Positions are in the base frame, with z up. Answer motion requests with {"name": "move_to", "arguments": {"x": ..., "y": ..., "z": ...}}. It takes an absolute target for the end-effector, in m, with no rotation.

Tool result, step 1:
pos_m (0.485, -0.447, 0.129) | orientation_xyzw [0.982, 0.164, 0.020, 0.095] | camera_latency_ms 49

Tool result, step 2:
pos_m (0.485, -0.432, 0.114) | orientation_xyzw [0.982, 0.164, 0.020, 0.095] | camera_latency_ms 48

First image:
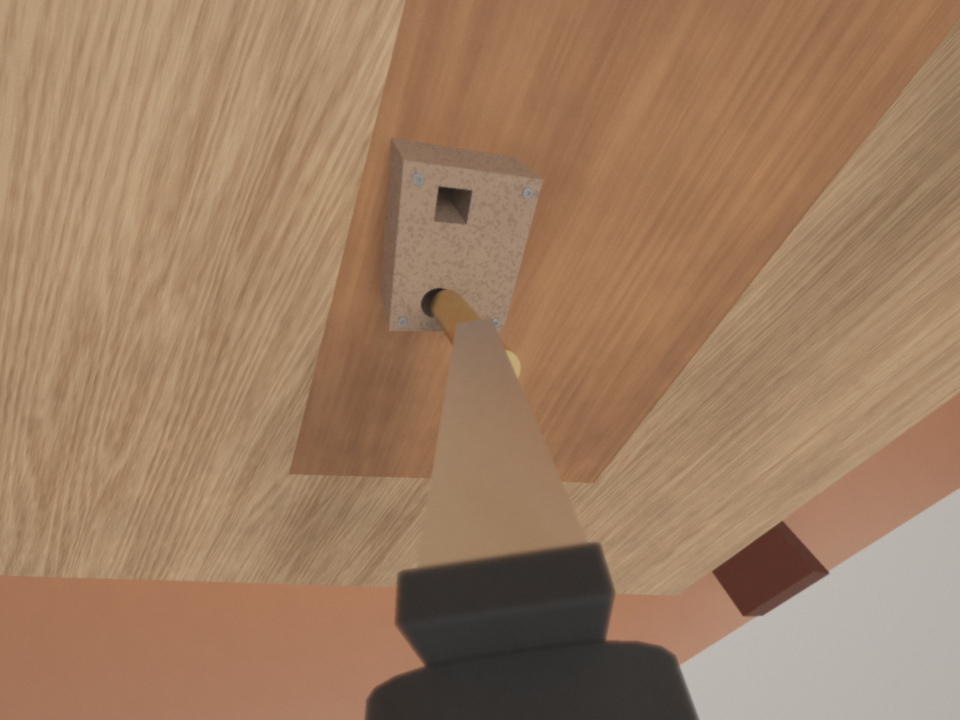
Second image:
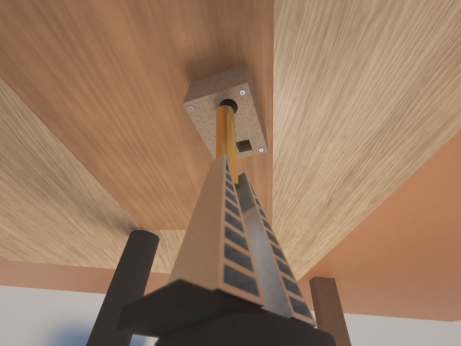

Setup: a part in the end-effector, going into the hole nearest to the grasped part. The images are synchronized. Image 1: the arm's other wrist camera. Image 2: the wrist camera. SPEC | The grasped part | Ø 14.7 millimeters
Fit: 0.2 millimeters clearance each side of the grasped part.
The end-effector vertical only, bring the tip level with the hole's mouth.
{"name": "move_to", "arguments": {"x": 0.485, "y": -0.432, "z": 0.110}}
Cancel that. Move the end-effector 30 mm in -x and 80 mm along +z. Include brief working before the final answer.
Now at (0.485, -0.432, 0.114)
Move by (-0.030, 0.000, 0.080)
x: 0.485 - 0.030 = 0.455
y: -0.432 + 0.000 = -0.432
z: 0.114 + 0.080 = 0.194
Answer: {"name": "move_to", "arguments": {"x": 0.455, "y": -0.432, "z": 0.194}}
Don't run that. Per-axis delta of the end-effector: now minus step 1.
(0.000, 0.015, -0.015)
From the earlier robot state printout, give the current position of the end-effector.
(0.485, -0.432, 0.114)
